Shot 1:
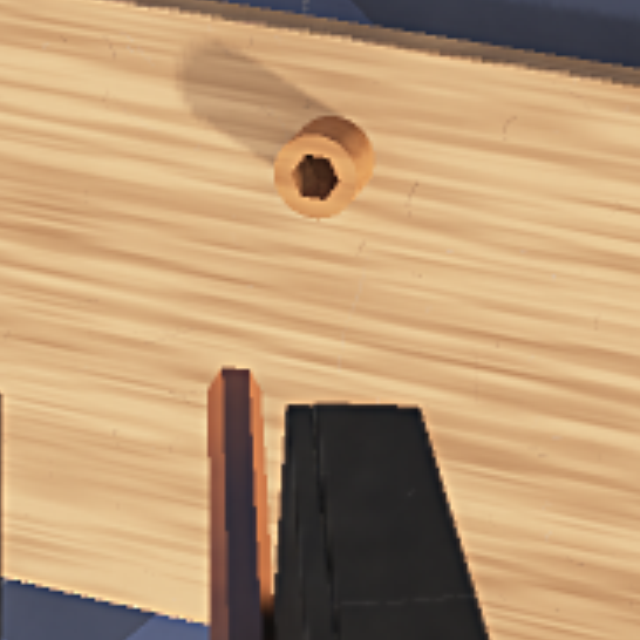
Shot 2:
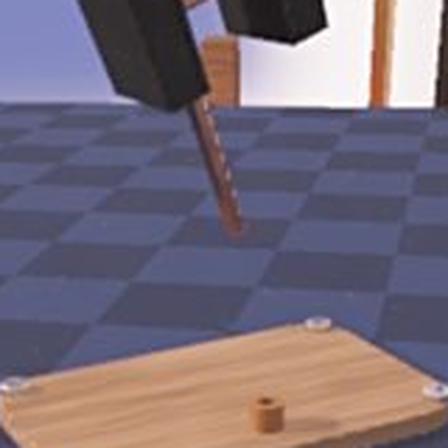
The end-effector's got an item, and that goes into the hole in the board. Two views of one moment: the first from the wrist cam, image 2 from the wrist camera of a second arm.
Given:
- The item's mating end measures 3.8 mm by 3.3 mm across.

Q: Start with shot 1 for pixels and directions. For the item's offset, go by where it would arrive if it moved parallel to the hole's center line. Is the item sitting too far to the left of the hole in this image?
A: No
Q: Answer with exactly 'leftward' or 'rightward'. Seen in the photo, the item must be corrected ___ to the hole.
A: leftward
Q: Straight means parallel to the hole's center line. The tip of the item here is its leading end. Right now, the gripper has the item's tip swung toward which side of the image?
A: Left
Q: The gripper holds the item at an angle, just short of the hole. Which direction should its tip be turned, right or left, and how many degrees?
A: Right, 19 degrees
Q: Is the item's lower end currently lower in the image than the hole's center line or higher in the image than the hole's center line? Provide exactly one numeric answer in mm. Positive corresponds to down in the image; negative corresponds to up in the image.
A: +4.3
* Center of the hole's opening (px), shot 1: (314, 177)
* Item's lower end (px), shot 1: (234, 388)
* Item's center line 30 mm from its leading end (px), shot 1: (241, 600)
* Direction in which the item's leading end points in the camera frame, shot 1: [-0.02, -0.47, 0.88]
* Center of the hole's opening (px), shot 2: (267, 401)
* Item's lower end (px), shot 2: (236, 231)
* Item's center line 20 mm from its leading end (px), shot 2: (203, 128)
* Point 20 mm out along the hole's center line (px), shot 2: (267, 305)
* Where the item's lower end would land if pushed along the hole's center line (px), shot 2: (237, 399)
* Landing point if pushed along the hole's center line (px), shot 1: (363, 231)
